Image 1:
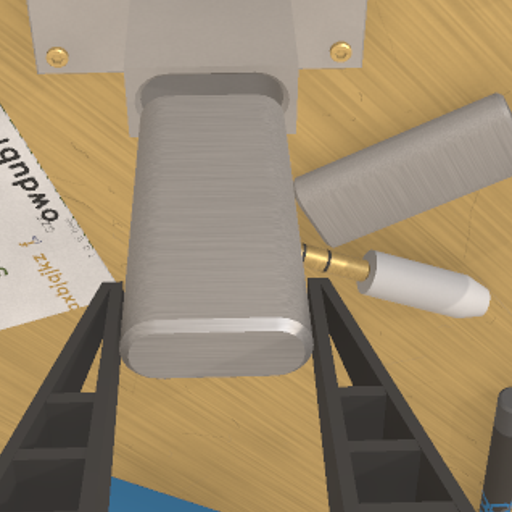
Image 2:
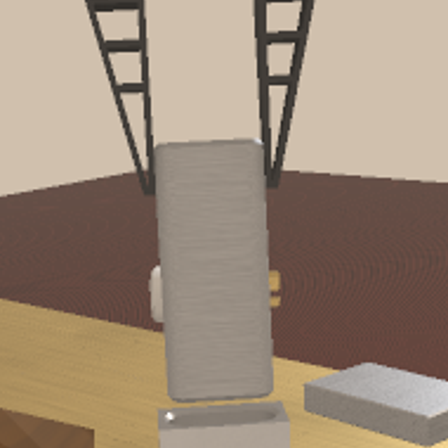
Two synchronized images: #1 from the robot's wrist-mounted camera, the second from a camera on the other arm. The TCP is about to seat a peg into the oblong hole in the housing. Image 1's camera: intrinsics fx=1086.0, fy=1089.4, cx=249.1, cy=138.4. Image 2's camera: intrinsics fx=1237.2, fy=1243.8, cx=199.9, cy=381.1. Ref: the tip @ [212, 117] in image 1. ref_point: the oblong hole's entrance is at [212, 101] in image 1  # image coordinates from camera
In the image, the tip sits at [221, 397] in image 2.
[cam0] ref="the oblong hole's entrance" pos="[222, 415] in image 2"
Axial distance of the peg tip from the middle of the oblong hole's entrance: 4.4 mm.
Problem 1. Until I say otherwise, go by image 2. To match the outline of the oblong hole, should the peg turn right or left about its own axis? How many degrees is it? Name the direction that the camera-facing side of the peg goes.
0°
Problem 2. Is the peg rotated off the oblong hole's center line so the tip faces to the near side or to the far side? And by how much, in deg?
Near side, 7°
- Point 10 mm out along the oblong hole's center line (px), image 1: [212, 137]
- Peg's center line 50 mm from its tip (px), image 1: [215, 306]
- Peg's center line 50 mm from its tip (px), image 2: [210, 182]
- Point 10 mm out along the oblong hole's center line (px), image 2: [220, 374]
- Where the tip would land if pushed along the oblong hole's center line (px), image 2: [222, 415]
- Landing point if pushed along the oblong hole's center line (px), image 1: [212, 101]
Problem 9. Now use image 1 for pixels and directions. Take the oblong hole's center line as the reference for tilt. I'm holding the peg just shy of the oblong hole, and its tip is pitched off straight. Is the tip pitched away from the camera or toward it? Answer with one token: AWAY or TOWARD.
AWAY
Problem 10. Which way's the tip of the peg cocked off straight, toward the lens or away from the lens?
Away
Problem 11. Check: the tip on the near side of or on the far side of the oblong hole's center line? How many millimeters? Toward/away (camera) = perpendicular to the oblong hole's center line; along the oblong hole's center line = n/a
0 mm
